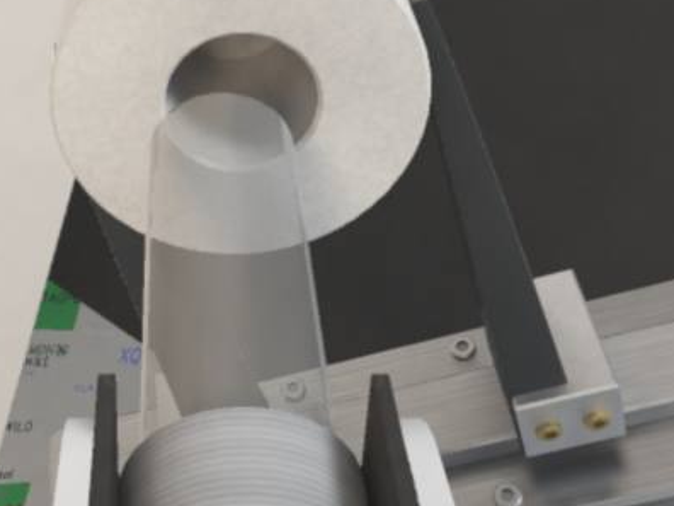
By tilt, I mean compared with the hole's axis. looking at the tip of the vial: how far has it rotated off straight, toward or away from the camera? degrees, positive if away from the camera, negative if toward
-2°

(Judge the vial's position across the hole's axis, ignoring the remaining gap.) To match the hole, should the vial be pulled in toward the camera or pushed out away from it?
Pulled in

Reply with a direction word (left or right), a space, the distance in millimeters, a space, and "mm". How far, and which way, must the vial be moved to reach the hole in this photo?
right 2.7 mm
